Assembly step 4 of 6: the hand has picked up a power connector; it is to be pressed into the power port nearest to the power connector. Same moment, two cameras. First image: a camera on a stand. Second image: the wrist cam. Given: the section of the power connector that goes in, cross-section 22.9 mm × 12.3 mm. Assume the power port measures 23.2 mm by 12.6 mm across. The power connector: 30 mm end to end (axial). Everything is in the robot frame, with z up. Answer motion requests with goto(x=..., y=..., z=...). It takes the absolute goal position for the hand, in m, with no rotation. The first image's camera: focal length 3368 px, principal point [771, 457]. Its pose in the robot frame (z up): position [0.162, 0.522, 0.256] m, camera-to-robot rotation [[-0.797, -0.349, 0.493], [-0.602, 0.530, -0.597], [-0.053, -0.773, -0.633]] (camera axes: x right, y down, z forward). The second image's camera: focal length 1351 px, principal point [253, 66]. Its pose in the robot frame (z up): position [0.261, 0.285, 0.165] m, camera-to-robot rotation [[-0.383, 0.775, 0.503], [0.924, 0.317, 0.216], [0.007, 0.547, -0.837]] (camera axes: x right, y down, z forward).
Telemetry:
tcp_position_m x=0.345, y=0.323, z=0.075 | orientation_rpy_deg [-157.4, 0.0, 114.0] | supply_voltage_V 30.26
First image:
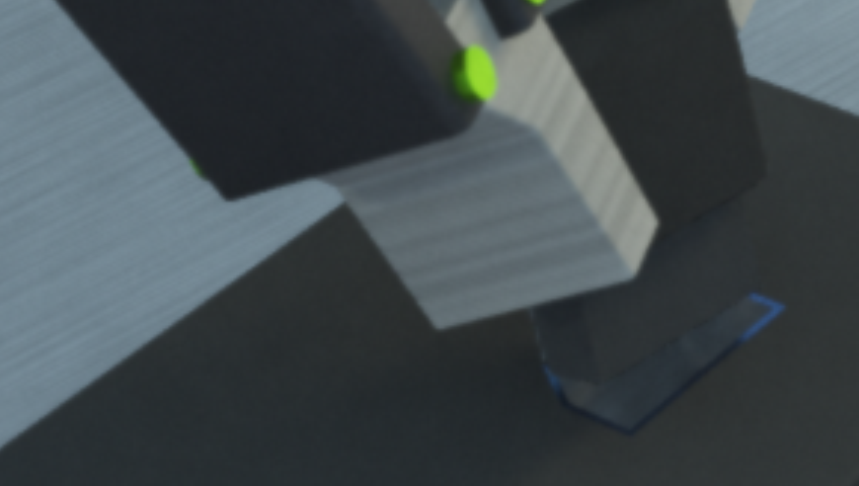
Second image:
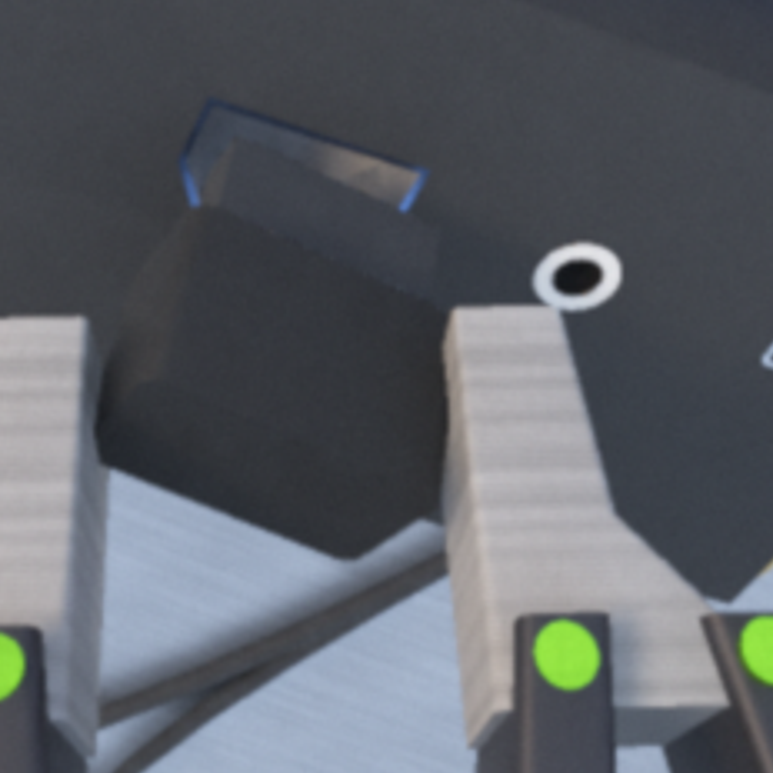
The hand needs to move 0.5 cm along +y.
goto(x=0.345, y=0.328, z=0.075)

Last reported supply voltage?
30.26 V
